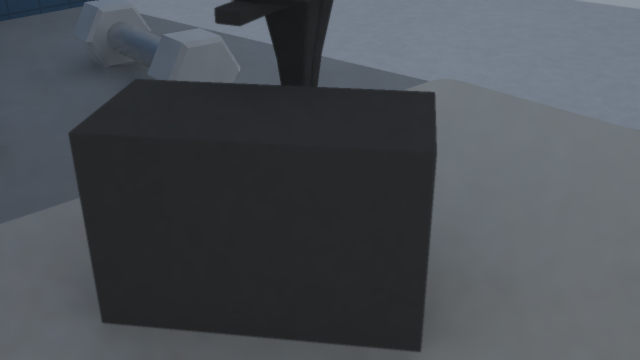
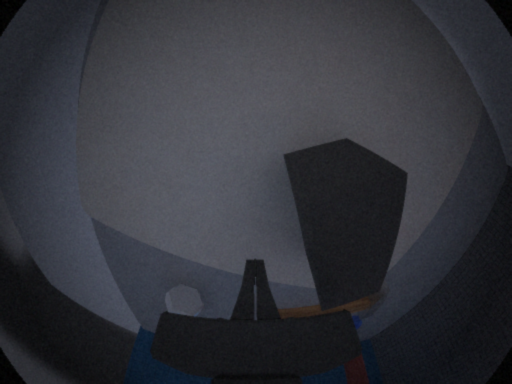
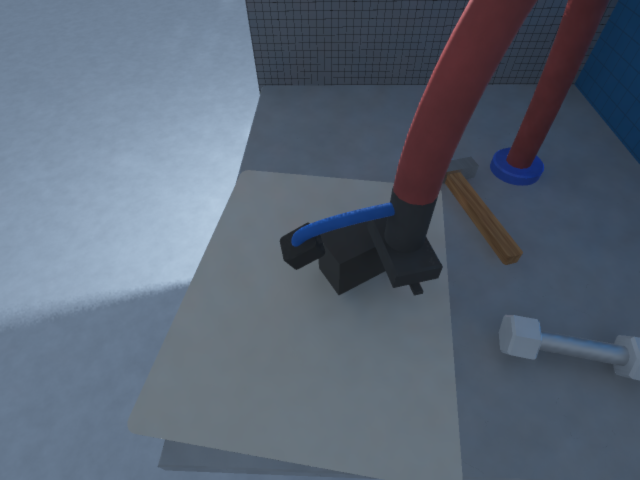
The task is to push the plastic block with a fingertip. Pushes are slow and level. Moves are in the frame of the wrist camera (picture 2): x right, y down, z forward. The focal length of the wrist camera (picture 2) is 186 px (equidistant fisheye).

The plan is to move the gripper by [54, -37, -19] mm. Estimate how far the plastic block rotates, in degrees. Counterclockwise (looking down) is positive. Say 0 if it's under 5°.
-27

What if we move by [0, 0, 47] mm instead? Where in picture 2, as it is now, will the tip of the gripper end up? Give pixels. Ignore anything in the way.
[255, 245]

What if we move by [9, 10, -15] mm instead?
[267, 282]

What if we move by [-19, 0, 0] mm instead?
[230, 262]

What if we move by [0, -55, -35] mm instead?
[254, 189]

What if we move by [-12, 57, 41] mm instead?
[243, 296]

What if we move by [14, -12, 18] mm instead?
[271, 242]

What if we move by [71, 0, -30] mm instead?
[359, 271]
